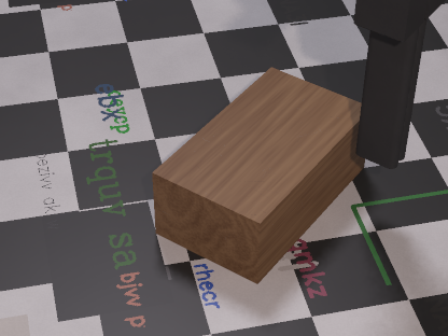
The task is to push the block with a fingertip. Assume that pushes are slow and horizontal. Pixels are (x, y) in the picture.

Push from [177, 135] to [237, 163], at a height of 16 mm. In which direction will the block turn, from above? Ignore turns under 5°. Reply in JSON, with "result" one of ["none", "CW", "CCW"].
{"result": "none"}
